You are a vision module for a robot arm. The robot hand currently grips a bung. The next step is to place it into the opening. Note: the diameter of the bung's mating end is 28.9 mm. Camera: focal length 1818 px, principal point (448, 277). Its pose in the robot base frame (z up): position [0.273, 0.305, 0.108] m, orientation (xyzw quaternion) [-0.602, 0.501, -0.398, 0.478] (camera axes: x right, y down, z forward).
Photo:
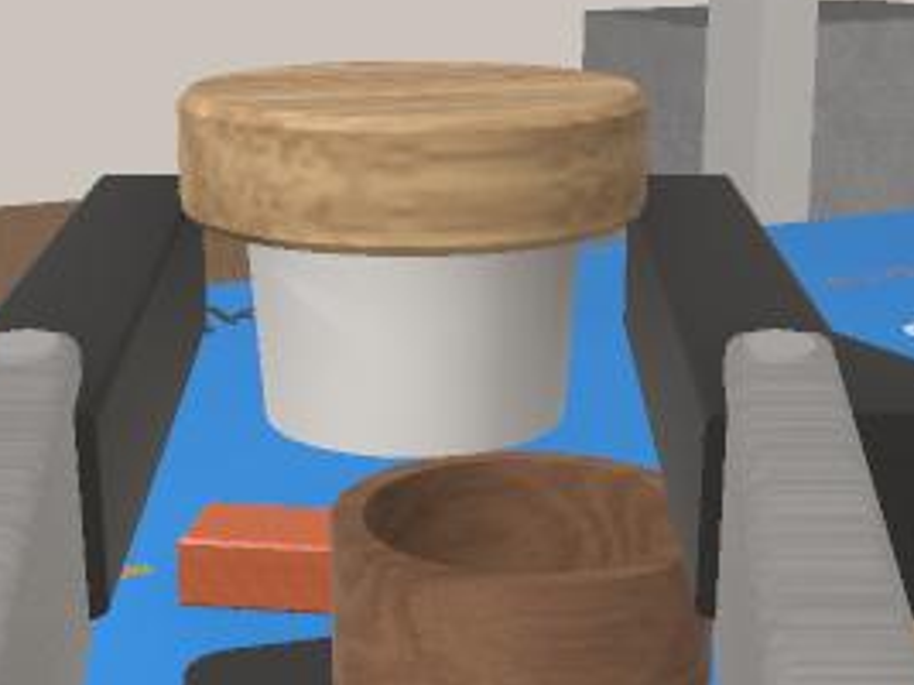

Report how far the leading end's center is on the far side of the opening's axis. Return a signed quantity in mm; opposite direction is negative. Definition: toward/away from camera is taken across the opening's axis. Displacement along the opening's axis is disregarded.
-1.7
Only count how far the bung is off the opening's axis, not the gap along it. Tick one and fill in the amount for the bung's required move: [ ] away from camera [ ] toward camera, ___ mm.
Away from camera, 1.7 mm
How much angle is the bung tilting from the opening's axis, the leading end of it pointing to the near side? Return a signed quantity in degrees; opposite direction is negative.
0.0
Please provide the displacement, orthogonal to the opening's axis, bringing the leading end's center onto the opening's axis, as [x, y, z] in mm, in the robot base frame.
[3.3, -9.4, 0.0]
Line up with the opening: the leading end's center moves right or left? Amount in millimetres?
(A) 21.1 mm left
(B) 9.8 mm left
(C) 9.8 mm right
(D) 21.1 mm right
C
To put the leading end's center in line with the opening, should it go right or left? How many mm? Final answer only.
right, 9.8 mm
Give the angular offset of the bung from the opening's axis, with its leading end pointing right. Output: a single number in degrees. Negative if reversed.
0.0
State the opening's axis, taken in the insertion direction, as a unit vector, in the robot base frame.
[0.00, 0.00, -1.00]
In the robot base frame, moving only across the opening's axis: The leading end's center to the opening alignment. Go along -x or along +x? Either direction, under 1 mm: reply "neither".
+x
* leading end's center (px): (415, 409)
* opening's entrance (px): (522, 511)
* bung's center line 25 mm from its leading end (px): (413, 132)
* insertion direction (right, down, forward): [0.00, 0.97, 0.23]
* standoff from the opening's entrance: 10.2 mm
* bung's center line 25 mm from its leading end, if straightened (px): (413, 132)
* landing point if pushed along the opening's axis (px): (415, 517)
